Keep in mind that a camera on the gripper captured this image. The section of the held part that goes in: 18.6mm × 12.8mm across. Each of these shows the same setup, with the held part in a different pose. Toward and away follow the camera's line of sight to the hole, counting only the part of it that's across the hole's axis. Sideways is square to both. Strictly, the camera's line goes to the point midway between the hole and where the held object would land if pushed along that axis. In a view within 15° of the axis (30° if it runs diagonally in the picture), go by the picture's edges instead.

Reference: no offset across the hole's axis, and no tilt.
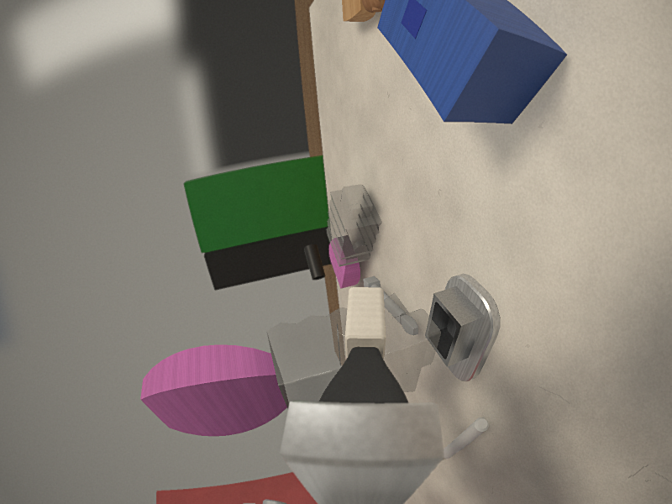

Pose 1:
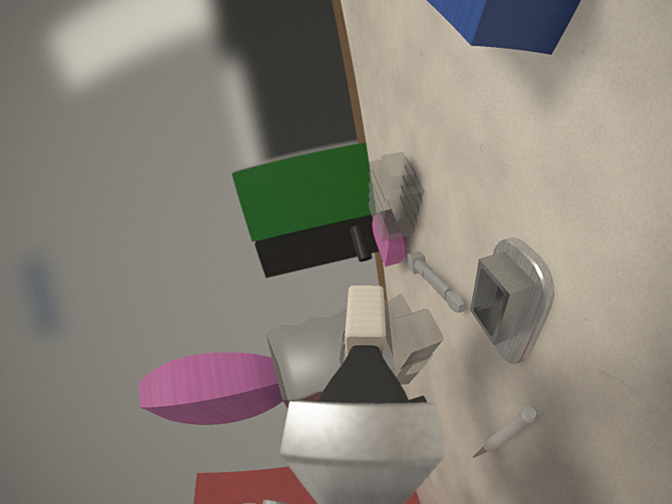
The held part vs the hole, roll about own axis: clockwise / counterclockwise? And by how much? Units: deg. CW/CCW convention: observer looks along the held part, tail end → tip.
clockwise, 16 degrees

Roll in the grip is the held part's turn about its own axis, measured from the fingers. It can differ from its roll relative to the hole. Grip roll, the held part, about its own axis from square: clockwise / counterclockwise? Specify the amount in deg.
clockwise, 16 degrees

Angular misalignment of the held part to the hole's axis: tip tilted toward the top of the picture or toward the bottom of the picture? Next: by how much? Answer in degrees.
up, 3 degrees

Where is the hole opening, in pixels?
[487, 303]
